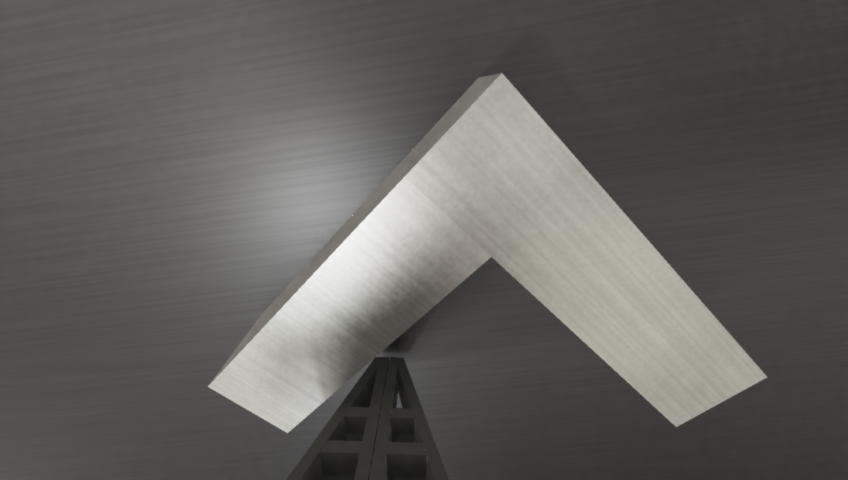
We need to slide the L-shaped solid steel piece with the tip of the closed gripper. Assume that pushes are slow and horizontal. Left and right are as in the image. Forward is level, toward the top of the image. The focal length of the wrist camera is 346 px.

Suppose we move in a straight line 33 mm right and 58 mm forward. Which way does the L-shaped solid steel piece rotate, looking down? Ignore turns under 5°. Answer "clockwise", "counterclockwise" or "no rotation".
no rotation

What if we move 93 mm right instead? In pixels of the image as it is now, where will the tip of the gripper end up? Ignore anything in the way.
(703, 371)
